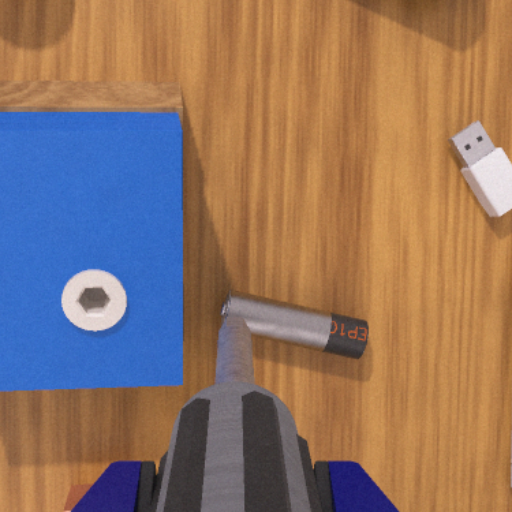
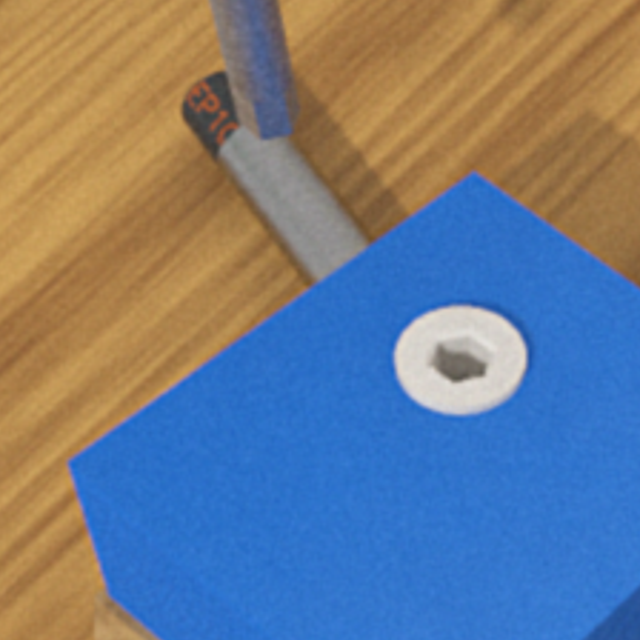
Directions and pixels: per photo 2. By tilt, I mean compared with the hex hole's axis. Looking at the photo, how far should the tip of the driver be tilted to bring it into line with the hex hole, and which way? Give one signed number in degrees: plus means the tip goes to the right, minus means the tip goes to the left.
-2.3°
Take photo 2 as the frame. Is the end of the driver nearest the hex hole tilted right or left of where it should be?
right
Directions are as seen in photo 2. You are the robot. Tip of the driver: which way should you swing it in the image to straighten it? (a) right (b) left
b
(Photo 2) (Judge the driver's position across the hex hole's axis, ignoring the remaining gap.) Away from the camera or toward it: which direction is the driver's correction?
Toward the camera.
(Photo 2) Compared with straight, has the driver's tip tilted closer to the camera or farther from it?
Farther from the camera.
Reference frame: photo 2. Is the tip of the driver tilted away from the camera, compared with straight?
Yes
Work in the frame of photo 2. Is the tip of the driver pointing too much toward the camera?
No
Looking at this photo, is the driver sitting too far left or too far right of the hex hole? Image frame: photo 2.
It's sitting too far left.
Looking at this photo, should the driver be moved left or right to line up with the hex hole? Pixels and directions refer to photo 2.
It should be moved right.
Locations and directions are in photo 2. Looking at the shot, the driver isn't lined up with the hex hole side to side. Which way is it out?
Left
